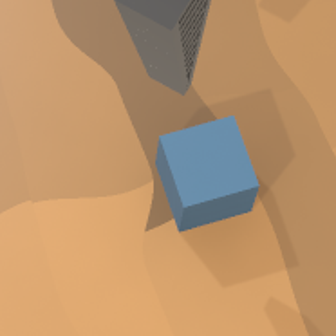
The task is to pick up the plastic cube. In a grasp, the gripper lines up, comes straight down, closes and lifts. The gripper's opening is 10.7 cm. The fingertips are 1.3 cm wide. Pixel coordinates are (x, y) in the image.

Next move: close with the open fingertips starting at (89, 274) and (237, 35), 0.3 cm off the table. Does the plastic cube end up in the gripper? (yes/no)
no
